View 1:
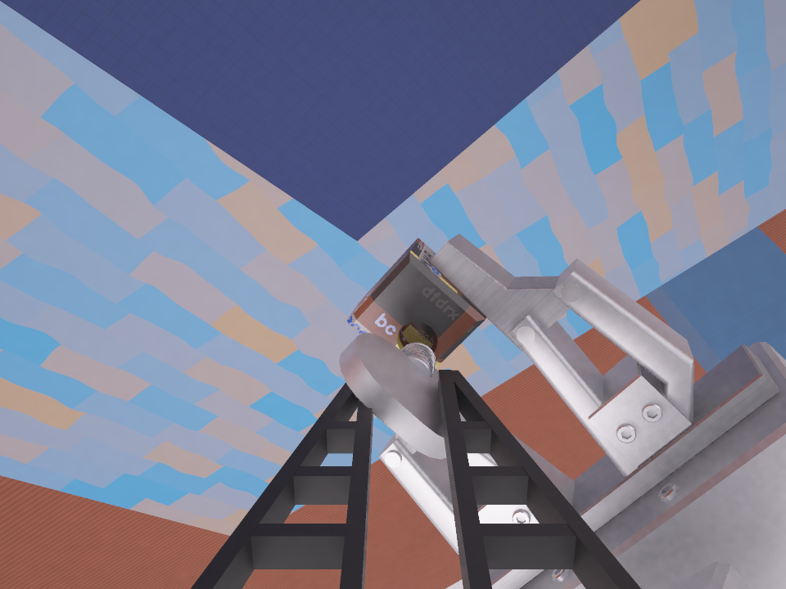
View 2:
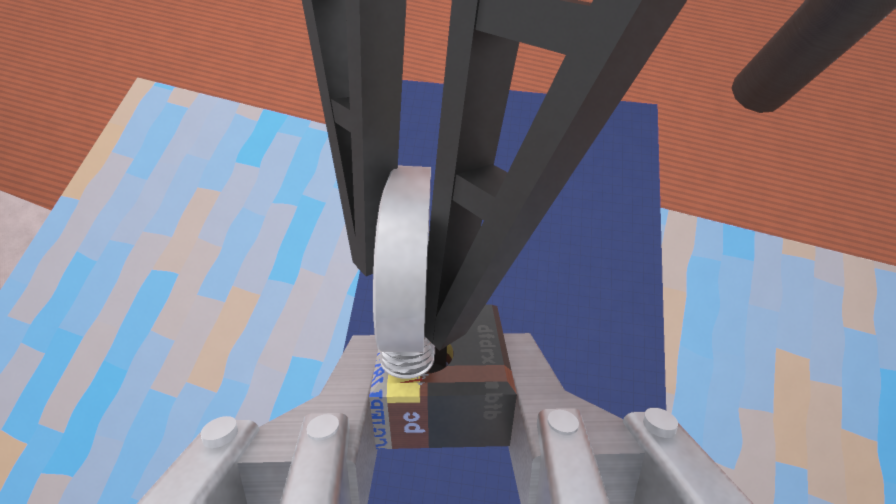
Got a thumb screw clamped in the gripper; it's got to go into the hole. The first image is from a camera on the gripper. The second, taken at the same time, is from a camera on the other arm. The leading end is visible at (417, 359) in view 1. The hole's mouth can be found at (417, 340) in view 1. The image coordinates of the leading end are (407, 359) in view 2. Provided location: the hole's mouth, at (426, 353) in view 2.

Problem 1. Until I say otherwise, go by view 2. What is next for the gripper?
Swing the thumb screw's back end 3° to the left, pivoting on its leading end. Move the thumb screw 3.6 mm to the right and 2.9 mm away from the viewer. Then guide it straight in.
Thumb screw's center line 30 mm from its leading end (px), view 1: (398, 409)
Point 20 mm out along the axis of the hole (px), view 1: (404, 374)
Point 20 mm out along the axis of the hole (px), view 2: (423, 263)
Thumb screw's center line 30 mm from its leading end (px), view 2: (408, 204)
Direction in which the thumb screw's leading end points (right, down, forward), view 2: [-0.06, 0.89, 0.46]
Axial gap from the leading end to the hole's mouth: 1.5 mm
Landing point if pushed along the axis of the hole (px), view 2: (407, 365)
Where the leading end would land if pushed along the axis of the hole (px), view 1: (417, 357)
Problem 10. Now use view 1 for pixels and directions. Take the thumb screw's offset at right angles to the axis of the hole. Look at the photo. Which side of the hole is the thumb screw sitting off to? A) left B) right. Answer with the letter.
B
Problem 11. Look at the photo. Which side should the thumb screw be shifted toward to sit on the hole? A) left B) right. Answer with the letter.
A
